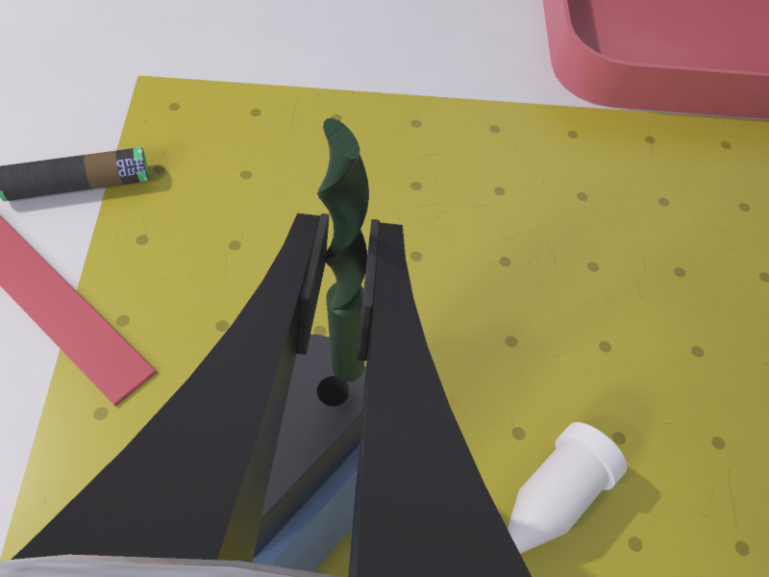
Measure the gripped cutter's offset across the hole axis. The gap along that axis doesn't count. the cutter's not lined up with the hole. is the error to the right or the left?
to the right
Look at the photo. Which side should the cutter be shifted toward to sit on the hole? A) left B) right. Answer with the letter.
A
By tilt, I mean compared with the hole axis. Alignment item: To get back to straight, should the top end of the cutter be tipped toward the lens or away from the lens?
The top end should be tipped 4.2° away from the lens.
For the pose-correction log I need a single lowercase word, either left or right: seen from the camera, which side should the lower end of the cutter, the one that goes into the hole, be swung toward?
left
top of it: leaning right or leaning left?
left
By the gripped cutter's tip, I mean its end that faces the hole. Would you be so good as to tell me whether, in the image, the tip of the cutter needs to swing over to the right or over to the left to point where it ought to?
It needs to swing 2.2° over to the left.
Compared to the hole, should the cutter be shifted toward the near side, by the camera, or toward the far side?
Toward the near side, 2.4 mm.
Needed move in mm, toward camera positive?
2.4 mm
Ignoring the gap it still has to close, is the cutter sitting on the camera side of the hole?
No
